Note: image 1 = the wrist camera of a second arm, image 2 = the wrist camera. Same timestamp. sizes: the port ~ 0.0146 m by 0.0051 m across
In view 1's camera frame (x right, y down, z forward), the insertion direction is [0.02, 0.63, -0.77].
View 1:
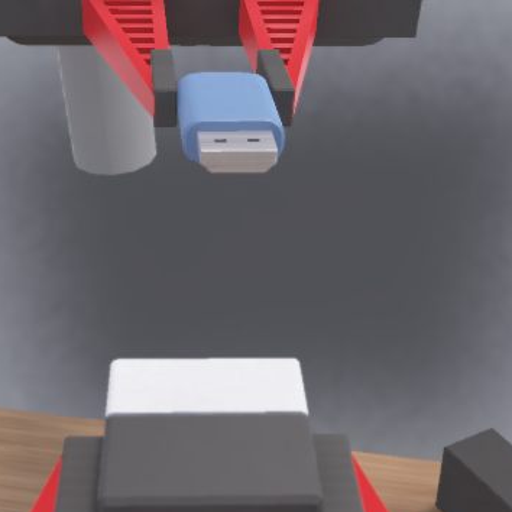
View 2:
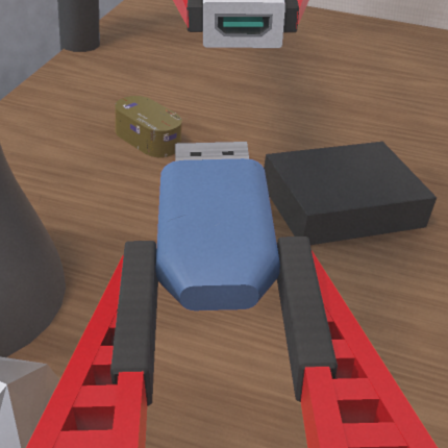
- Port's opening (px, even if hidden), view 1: (204, 402)
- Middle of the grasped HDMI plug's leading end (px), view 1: (238, 161)
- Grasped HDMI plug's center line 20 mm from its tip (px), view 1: (228, 120)
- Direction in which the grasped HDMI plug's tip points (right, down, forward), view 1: [0.07, 0.63, -0.77]
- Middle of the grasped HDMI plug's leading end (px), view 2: (211, 151)
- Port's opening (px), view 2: (243, 25)
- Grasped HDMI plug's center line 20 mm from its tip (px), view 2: (214, 213)
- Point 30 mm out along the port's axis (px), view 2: (245, 73)
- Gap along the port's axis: 0.0683 m
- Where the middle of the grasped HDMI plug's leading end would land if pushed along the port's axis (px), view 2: (216, 19)
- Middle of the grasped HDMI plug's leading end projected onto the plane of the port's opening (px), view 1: (267, 391)
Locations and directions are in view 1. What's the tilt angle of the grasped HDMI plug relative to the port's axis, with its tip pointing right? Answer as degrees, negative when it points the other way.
3
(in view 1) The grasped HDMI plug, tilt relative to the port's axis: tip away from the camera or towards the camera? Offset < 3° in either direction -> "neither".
neither
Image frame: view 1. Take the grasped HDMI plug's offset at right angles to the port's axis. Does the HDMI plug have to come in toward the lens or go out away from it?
out
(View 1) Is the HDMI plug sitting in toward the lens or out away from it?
in
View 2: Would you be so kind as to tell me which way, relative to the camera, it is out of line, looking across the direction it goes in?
Toward the camera
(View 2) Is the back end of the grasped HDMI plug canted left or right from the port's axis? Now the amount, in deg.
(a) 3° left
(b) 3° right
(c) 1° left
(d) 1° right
b
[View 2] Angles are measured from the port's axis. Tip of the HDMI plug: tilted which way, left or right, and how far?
3° to the left
